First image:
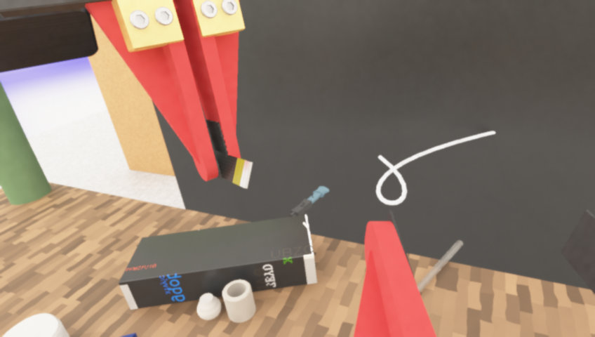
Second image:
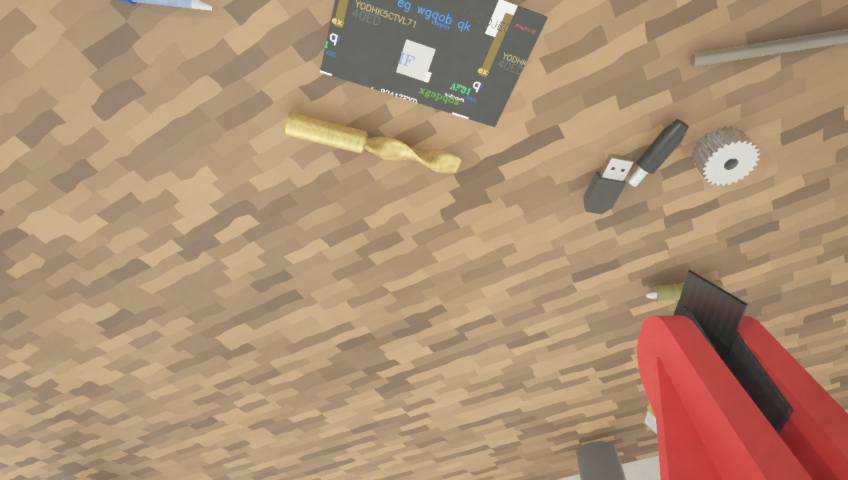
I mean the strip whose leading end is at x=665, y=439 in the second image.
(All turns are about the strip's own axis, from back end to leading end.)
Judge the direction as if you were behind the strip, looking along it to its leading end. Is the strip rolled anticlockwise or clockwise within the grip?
Anticlockwise

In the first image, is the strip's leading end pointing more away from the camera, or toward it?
Toward

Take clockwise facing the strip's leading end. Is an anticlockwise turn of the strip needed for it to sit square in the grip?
Yes
